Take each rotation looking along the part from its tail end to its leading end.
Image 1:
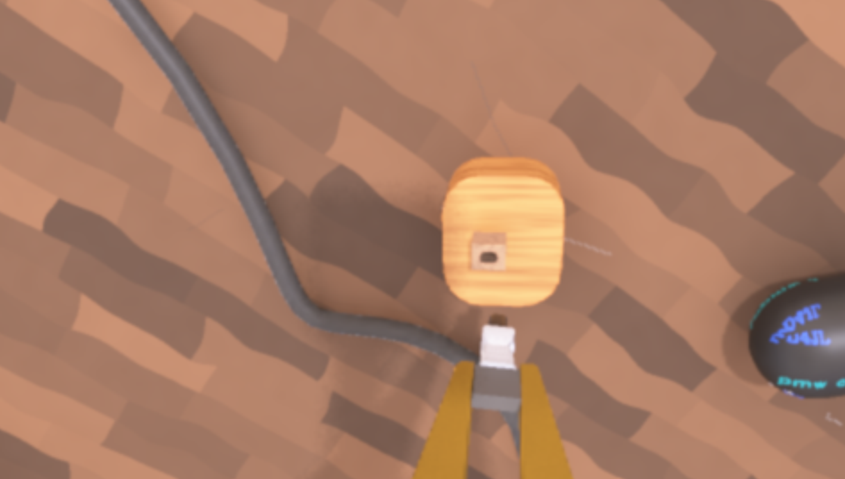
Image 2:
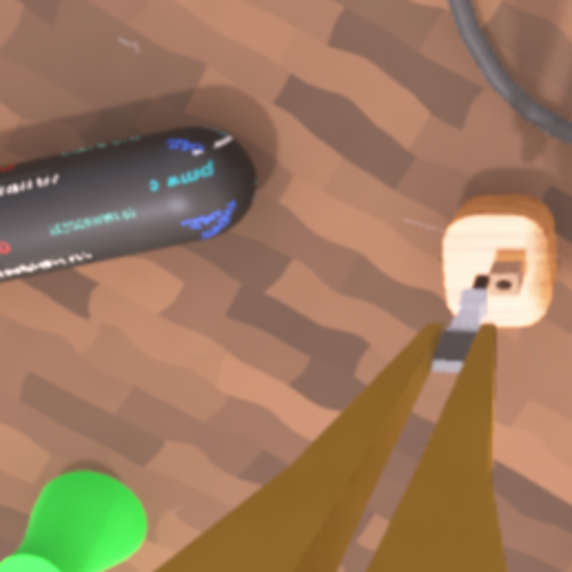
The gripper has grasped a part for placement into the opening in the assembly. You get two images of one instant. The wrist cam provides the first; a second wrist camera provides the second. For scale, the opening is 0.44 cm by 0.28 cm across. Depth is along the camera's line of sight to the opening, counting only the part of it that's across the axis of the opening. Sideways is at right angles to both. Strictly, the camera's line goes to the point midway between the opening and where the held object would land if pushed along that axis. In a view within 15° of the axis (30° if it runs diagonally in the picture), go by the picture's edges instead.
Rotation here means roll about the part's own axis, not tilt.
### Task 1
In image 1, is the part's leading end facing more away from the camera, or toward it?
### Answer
away
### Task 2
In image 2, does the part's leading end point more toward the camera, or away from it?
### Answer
away
